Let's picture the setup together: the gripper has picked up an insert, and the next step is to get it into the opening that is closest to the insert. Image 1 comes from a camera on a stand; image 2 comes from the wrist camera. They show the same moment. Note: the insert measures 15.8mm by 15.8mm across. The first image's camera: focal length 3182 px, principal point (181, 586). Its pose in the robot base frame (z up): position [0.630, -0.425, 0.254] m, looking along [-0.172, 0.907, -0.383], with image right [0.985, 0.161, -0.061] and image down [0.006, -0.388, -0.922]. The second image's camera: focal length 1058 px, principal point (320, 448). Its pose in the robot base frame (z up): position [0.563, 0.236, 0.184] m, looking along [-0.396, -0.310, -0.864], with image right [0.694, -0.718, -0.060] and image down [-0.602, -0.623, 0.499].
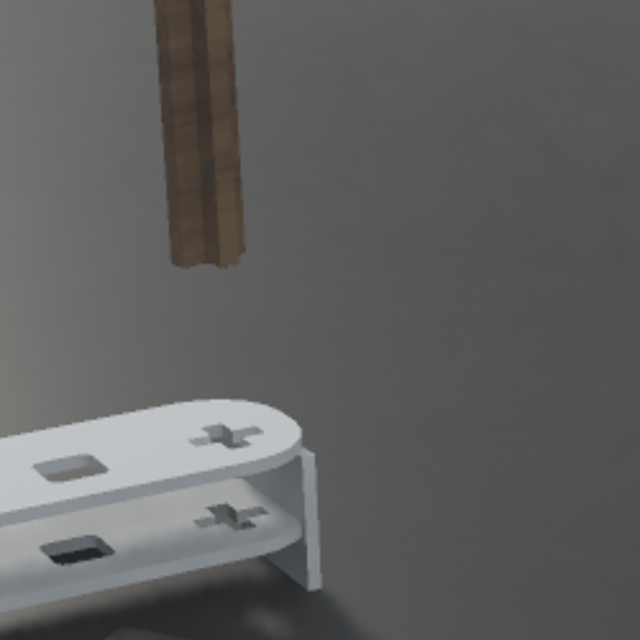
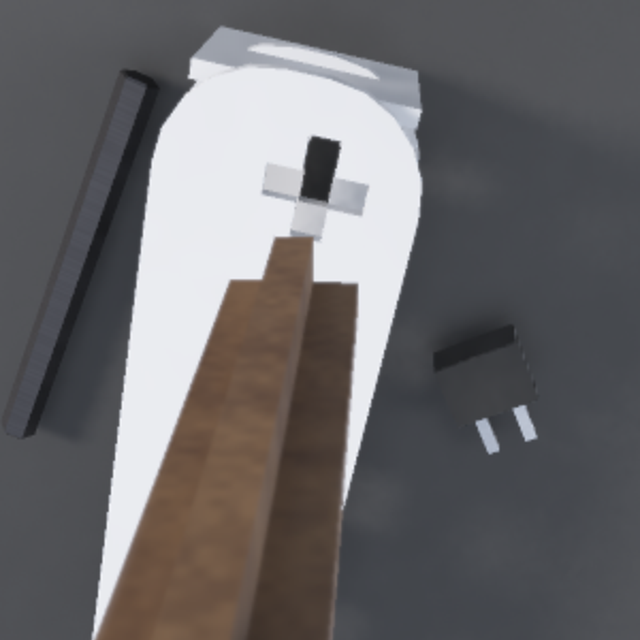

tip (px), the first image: (208, 258)
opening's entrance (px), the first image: (226, 436)
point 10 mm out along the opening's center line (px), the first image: (223, 392)
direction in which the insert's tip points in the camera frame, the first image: [0.06, 0.92, 0.38]
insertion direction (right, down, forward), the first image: [0.06, 0.92, 0.38]
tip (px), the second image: (294, 297)
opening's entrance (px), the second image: (315, 189)
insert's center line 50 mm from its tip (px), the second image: (244, 523)
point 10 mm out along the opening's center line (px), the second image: (310, 209)
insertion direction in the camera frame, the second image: [0.06, -0.50, 0.86]
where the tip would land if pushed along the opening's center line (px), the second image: (315, 201)
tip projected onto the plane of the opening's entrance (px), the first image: (219, 438)
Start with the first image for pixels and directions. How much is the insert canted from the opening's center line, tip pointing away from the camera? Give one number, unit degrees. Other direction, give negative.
0
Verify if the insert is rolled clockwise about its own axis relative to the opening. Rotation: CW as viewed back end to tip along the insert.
no
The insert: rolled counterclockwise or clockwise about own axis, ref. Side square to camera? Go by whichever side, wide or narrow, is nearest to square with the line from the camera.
counterclockwise
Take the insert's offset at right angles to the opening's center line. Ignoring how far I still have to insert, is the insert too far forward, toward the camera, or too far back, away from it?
It's too far forward.
